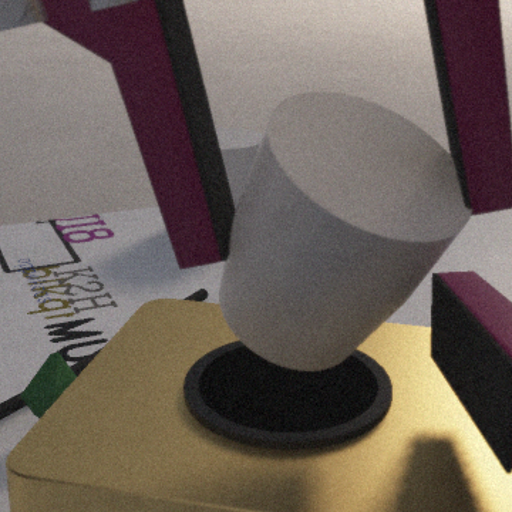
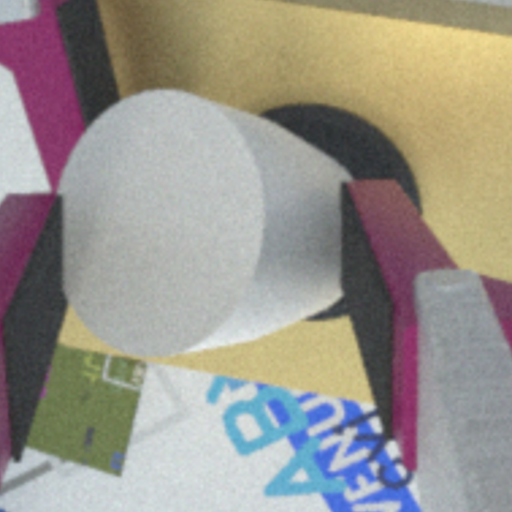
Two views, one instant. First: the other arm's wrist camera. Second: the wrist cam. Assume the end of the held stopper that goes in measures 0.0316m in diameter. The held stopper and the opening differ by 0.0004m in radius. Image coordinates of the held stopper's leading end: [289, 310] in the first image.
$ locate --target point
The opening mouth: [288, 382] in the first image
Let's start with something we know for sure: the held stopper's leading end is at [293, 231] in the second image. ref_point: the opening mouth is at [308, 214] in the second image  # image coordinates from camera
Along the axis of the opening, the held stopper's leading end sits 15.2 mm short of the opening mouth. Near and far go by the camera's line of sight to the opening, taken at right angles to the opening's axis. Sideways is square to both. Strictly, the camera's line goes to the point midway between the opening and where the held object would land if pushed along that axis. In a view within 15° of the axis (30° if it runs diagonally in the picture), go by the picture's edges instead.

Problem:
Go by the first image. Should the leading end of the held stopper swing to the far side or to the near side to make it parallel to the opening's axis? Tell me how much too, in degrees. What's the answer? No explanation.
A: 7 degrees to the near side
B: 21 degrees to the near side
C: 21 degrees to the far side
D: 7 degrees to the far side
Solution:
B
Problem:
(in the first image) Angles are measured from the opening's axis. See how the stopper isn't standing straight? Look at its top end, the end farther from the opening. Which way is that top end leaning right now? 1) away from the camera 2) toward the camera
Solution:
2
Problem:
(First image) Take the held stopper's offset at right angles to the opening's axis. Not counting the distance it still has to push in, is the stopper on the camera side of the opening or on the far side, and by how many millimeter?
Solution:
On the camera side, 2 mm.
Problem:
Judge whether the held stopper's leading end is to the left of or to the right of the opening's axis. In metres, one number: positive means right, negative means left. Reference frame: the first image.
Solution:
0.000
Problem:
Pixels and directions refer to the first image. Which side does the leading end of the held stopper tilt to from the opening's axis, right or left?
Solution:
left
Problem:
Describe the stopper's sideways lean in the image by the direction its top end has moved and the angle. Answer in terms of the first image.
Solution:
Right, 20°
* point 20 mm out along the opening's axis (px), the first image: [290, 280]
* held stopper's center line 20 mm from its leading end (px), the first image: [334, 229]
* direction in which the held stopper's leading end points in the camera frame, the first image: [-0.37, 0.72, 0.59]
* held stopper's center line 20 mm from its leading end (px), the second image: [218, 225]
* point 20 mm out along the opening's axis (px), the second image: [288, 255]
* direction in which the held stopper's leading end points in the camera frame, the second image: [0.49, 0.16, 0.86]
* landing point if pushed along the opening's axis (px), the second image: [308, 202]
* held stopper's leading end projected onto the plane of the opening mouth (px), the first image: [287, 388]
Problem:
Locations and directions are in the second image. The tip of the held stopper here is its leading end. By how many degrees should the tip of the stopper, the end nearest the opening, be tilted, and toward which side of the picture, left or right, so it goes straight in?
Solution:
28° to the left
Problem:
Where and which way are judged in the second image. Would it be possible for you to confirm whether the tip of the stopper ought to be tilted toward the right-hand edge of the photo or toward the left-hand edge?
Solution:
It ought to be tilted toward the left-hand edge.
